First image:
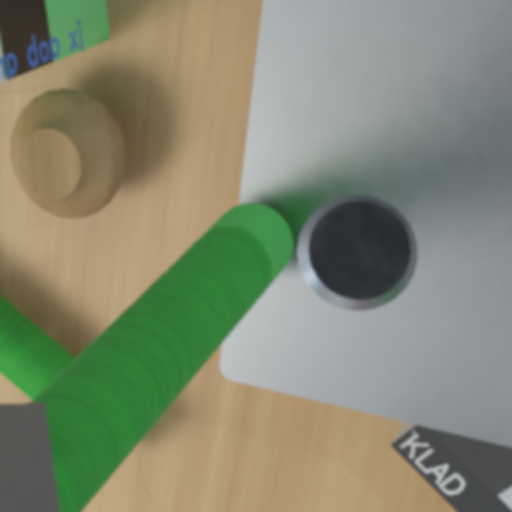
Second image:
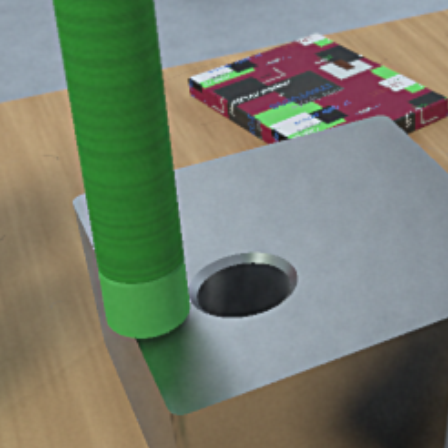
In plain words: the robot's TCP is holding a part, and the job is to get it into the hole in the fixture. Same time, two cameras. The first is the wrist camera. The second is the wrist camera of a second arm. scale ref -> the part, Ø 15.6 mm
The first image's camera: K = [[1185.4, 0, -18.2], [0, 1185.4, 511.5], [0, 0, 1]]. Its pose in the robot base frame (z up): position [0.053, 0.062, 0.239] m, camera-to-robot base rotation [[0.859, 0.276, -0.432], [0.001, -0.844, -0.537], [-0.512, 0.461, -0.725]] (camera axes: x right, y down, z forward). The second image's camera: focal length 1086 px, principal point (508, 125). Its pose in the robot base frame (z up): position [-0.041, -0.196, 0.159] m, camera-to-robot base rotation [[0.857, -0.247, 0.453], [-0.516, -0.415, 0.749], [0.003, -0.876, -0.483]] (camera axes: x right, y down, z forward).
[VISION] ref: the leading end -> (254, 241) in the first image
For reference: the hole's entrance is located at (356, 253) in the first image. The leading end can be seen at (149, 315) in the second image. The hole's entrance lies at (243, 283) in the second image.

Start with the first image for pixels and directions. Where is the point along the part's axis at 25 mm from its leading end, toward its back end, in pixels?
(208, 290)
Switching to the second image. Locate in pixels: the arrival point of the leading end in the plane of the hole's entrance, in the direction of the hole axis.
(149, 317)
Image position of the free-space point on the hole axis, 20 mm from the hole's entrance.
(231, 201)
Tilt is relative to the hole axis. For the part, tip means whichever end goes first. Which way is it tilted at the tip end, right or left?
left
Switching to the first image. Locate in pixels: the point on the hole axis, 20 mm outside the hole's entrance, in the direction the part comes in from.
(323, 289)
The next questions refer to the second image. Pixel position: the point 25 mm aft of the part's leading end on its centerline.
(134, 209)
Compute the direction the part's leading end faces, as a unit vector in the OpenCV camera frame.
[-0.05, 0.86, 0.50]
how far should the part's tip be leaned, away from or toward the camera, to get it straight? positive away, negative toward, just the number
-2.3°
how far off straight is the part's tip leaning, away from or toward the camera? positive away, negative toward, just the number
+2.3°
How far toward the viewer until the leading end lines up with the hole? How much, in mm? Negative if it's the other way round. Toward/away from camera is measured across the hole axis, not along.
-4.7
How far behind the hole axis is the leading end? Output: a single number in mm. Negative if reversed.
-4.7
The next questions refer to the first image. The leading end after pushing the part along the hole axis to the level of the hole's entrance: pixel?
(255, 240)
